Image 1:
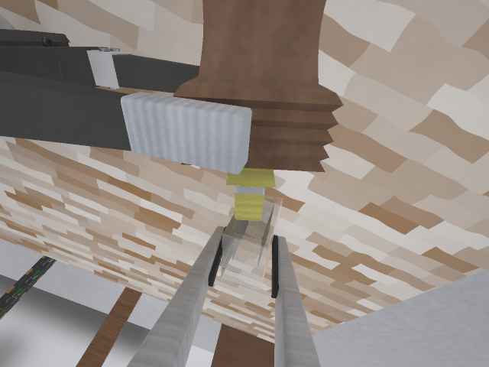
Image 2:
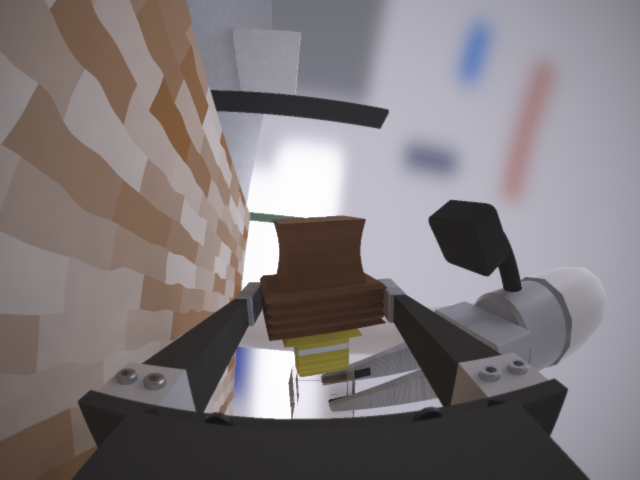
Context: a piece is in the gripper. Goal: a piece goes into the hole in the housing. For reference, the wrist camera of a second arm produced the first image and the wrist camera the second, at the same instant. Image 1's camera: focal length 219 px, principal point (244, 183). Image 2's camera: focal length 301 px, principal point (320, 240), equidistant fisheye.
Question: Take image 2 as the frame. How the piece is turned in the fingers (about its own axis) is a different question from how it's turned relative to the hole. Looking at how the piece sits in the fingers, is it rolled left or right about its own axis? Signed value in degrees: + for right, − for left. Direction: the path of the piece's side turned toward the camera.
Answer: 14.4

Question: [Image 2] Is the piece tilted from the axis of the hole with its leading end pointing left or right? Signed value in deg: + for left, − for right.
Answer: -0.9

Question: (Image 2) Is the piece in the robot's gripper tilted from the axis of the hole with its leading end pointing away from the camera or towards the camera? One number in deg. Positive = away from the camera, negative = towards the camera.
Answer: 1.9

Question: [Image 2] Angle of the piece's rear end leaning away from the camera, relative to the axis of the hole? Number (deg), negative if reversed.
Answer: -1.9

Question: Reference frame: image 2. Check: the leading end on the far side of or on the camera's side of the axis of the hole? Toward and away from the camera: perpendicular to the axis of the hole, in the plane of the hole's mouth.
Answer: camera's side

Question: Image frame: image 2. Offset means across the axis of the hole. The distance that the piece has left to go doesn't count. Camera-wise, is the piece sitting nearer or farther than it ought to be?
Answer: nearer

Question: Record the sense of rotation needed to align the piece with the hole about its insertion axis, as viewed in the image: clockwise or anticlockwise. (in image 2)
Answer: clockwise

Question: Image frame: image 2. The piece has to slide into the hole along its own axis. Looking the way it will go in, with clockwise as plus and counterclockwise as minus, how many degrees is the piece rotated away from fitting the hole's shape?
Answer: -16.1°
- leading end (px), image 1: (248, 201)
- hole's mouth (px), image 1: (256, 213)
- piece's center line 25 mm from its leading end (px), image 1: (251, 152)
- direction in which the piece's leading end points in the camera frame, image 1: [-0.05, 0.85, 0.52]
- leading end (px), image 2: (322, 368)
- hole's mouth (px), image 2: (321, 373)
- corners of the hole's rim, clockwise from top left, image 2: (297, 367), (347, 367), (348, 378), (295, 379)
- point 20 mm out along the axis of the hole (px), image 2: (321, 343)
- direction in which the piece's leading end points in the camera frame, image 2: [0.04, 0.99, 0.14]
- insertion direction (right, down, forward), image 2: [0.02, 0.99, 0.11]
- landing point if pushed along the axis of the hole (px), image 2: (322, 377)
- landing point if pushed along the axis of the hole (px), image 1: (247, 211)
